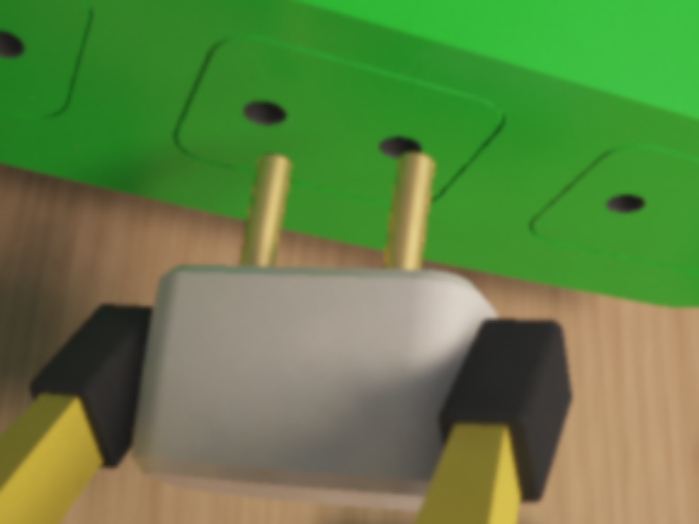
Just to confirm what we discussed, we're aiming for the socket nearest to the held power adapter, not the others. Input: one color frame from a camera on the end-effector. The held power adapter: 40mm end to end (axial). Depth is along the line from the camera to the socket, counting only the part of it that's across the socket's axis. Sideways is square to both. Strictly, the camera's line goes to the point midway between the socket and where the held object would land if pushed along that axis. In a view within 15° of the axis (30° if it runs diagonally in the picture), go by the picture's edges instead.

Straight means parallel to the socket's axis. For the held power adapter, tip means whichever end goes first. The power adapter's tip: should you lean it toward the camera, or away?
away
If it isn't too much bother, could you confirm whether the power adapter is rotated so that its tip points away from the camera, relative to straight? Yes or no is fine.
No
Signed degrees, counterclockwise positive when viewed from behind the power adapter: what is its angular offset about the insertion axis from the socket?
+40
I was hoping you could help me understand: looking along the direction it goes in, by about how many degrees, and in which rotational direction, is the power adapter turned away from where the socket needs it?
40° counterclockwise
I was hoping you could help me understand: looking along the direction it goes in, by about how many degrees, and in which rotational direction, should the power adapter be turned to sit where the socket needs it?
40° clockwise
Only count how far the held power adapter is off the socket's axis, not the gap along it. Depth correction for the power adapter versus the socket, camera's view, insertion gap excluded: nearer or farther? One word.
farther
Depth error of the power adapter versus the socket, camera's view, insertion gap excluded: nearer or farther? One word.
nearer
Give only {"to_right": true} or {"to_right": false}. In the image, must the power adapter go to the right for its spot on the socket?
{"to_right": false}
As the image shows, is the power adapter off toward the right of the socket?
Yes
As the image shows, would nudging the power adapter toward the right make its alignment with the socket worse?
Yes
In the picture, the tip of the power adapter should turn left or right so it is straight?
left
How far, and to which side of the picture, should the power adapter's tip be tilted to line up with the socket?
4° to the left
